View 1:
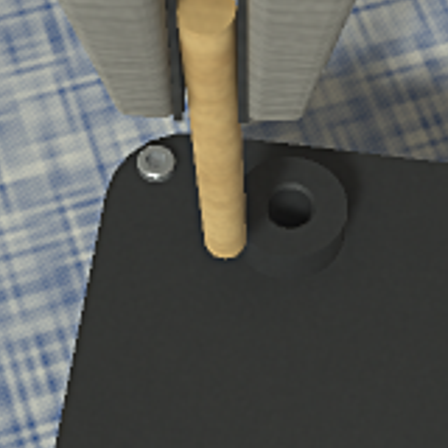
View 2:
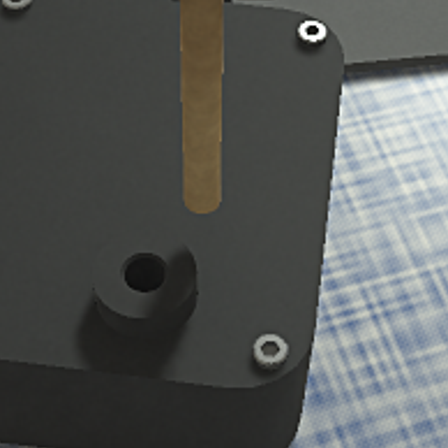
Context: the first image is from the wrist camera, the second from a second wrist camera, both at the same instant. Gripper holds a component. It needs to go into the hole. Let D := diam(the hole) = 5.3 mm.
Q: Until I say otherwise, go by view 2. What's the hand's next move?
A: Tilt the component's top 8 deg closer to the camera, pivoting on its tip. Move the component 7.9 mm left and 6.9 mm closer to the camera. Then guide it straight in.
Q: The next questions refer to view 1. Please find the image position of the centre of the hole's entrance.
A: (290, 205)
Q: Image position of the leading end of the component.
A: (225, 238)
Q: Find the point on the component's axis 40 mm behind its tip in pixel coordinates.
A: (207, 26)
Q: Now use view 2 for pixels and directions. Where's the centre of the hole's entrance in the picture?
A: (144, 272)
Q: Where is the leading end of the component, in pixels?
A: (202, 200)
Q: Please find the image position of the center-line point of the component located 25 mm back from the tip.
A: (201, 33)
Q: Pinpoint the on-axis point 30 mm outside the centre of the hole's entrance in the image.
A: (125, 111)
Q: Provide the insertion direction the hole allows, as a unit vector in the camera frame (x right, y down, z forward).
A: [-0.03, 0.49, 0.87]
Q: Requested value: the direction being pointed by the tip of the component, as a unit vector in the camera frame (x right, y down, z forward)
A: [-0.04, 0.60, 0.80]
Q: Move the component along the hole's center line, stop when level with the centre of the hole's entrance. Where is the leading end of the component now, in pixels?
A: (202, 224)
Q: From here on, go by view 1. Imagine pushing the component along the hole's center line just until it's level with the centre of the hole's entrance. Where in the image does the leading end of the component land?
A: (226, 263)
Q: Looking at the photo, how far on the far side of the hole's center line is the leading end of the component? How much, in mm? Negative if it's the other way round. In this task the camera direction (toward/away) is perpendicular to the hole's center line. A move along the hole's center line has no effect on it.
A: -7.6
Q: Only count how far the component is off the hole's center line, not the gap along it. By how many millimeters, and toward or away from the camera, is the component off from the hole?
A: 7.6 mm toward the camera.
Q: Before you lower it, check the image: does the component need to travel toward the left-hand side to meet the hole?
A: No
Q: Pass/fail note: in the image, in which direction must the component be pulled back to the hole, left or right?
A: Right
